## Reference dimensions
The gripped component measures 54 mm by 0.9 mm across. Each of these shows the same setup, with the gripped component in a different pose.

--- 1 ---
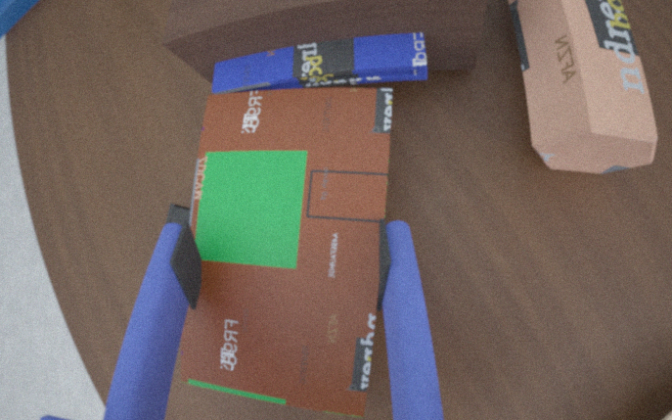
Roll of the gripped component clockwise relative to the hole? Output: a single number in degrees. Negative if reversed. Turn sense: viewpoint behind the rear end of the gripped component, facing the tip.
3
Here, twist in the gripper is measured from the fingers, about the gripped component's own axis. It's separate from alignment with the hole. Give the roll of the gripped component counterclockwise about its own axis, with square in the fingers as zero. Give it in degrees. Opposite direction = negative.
12
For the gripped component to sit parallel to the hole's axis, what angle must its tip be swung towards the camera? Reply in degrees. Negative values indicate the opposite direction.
-2
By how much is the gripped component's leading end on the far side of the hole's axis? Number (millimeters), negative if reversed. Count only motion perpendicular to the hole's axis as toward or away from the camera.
0.4
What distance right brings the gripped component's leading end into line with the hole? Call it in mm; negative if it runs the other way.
5.8
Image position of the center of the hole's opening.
[315, 81]
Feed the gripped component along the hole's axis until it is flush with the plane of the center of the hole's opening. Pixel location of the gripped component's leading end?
[294, 81]

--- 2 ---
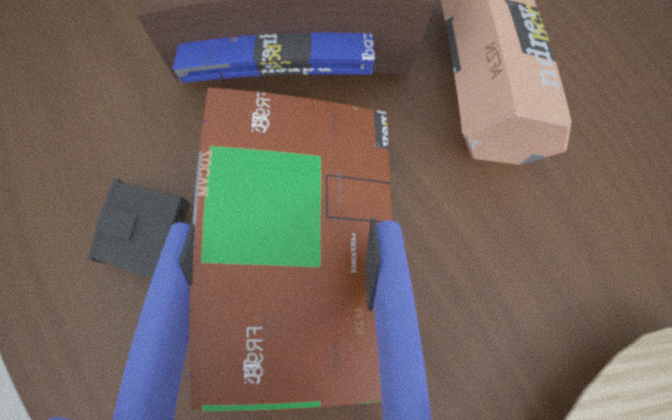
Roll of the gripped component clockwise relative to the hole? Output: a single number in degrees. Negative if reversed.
17
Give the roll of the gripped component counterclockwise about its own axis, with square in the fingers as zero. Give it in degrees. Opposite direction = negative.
-17
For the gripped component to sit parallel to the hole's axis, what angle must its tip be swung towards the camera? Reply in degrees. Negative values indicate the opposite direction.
0
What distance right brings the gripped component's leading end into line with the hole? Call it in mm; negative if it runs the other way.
-9.2
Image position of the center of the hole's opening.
[271, 67]
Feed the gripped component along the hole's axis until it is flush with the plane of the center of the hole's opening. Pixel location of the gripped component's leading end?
[302, 67]

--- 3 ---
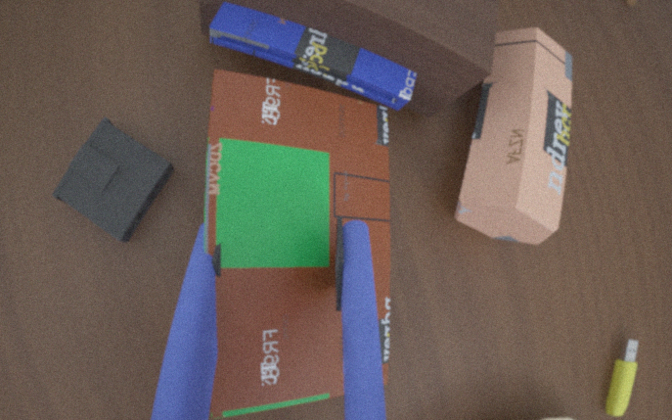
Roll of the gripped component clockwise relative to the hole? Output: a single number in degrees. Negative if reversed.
17
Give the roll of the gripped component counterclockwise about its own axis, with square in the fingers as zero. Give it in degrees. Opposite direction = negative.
-30
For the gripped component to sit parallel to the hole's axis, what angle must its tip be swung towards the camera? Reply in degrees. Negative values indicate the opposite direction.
-2
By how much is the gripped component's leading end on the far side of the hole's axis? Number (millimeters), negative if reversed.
-2.1
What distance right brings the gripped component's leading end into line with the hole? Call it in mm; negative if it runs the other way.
-2.5
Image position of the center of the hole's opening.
[308, 66]
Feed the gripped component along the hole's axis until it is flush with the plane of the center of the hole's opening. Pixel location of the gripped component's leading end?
[318, 65]

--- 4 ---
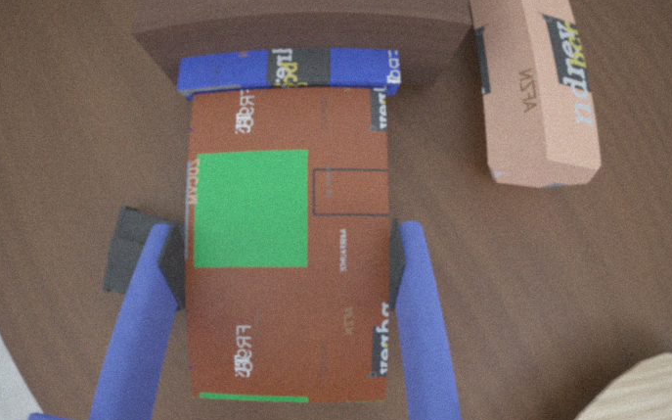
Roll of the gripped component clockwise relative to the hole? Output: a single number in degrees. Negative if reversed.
0
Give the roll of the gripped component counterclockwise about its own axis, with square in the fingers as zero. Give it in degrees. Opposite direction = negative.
0
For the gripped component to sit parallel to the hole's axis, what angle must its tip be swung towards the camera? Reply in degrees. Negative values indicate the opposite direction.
0
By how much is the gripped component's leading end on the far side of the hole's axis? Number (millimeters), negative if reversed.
0.0
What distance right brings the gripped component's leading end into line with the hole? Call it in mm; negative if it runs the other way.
0.0
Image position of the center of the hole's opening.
[286, 87]
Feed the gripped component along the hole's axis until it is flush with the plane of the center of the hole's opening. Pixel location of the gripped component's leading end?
[286, 87]
